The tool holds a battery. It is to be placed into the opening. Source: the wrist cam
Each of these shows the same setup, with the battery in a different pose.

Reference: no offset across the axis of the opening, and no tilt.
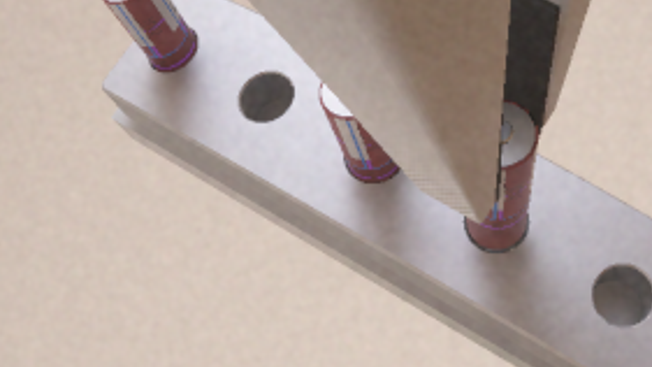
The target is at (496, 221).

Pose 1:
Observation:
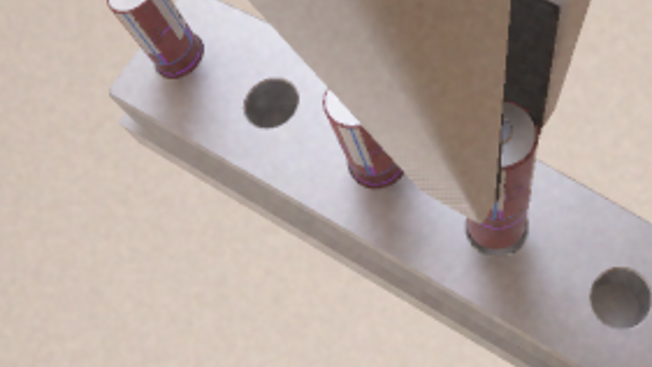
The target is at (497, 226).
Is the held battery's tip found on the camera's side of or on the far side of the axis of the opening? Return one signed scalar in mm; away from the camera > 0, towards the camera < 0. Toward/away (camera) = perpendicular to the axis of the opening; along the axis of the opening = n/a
-0.2
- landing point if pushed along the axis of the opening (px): (496, 227)

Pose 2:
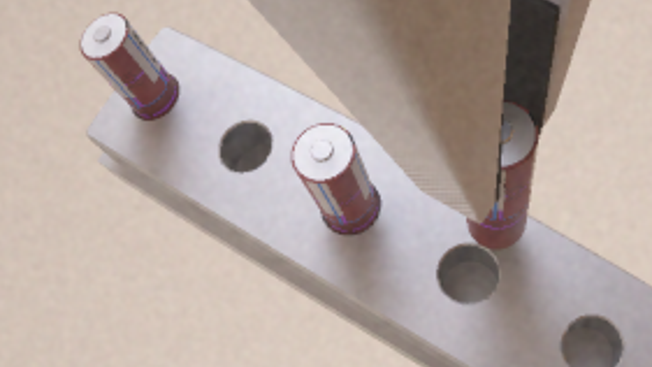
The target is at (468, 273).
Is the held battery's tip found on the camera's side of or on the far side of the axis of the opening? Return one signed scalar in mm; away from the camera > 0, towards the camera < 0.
+10.8
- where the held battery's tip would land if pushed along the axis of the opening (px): (496, 231)

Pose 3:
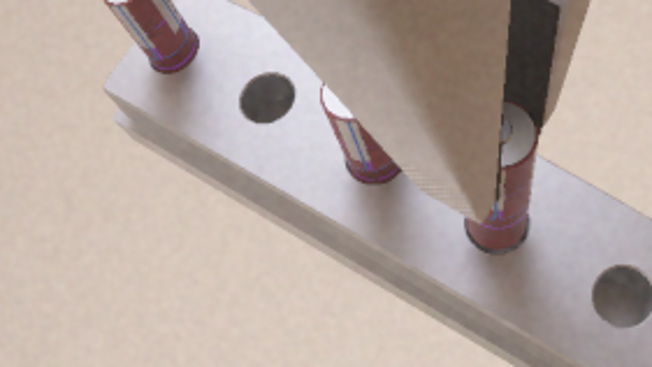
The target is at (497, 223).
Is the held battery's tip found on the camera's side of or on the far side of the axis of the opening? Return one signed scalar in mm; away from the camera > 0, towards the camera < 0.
+0.1
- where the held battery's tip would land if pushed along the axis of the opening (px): (496, 222)

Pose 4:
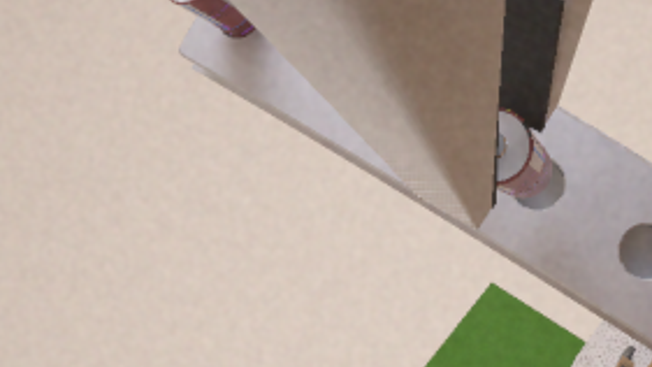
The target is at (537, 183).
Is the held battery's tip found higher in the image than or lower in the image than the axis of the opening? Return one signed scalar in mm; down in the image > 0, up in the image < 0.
-1.3
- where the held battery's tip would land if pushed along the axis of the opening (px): (530, 178)

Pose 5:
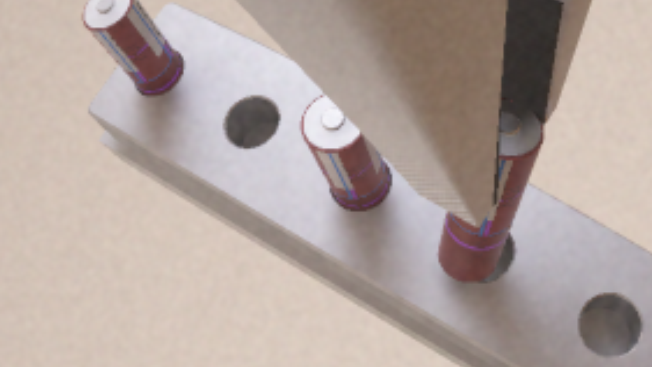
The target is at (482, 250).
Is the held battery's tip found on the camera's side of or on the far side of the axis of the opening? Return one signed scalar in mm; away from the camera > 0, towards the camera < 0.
-1.7
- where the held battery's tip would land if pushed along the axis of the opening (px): (467, 258)

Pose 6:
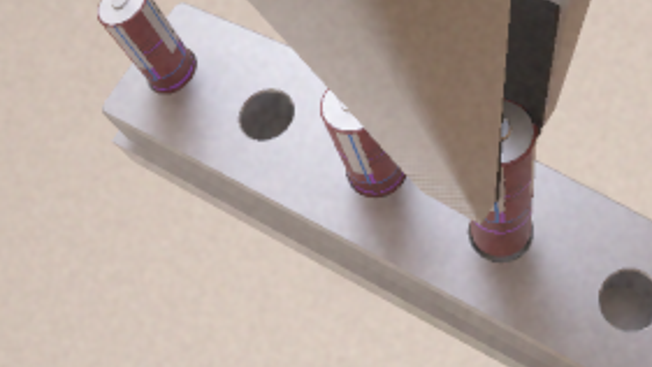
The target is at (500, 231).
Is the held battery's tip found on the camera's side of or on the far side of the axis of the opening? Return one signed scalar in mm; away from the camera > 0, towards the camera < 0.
+0.2
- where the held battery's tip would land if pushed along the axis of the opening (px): (501, 230)

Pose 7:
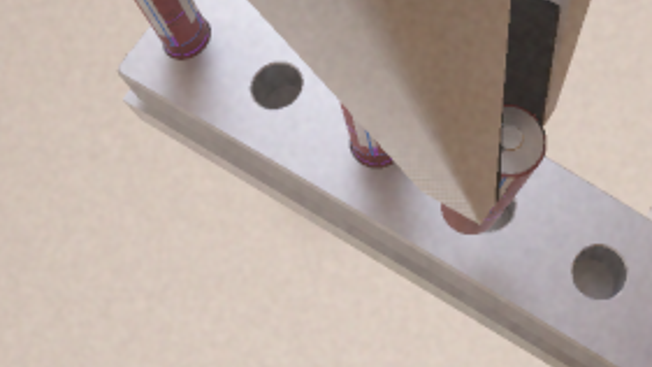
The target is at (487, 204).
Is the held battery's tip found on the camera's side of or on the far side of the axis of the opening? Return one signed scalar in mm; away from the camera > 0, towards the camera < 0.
-7.6
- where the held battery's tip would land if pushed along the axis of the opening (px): (467, 228)
